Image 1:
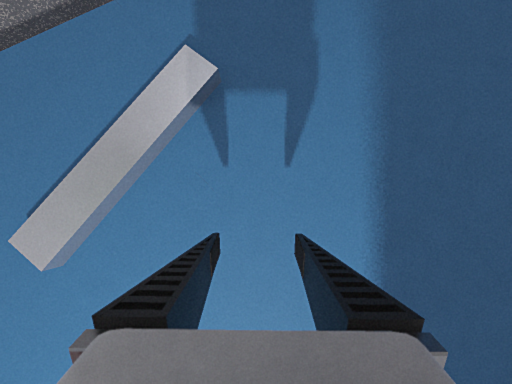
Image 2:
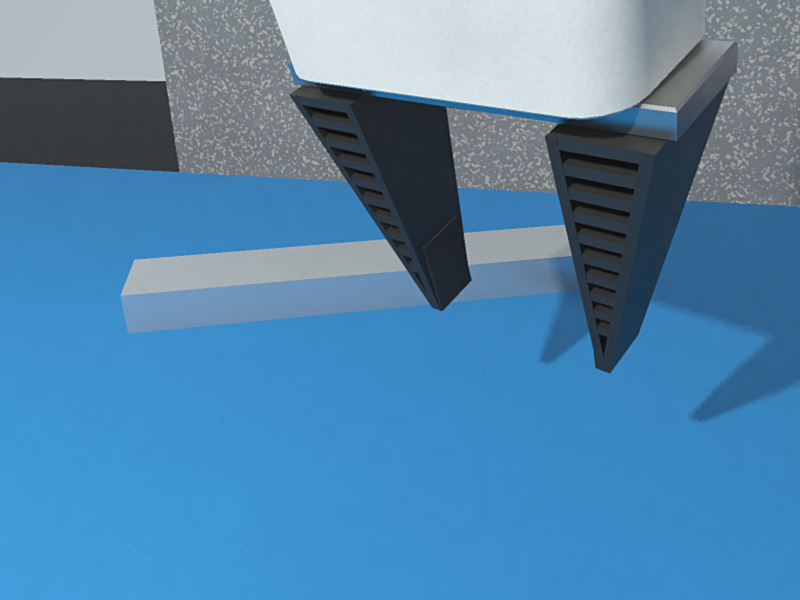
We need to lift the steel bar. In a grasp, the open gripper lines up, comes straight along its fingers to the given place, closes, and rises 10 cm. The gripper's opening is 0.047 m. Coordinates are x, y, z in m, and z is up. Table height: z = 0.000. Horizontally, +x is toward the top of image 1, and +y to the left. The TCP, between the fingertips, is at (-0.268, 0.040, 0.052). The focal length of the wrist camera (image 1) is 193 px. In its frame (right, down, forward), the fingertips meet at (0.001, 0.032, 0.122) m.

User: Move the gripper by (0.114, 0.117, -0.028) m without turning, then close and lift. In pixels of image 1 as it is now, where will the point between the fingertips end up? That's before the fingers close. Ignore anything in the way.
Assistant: (118, 100)

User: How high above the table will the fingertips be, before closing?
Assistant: 0.025 m

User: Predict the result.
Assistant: The fingers miss it, and close on air.
